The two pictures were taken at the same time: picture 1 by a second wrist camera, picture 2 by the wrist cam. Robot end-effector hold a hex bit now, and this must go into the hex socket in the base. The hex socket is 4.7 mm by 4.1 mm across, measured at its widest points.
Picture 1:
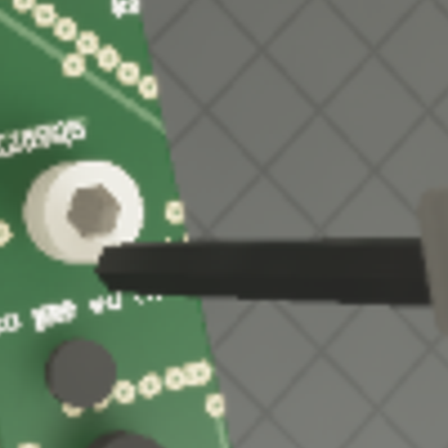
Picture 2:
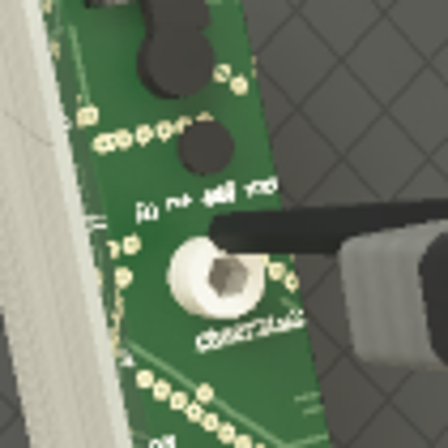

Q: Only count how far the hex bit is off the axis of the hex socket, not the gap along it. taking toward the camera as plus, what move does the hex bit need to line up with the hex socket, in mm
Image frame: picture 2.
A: -1 mm
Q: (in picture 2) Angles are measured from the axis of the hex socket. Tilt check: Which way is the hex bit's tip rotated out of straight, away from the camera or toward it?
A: The tip is rotated 6° away from the camera.
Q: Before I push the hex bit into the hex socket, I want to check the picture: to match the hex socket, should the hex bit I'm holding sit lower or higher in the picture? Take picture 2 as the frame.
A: lower
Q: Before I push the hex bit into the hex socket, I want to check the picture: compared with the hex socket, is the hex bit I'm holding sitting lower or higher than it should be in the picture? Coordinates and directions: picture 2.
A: higher
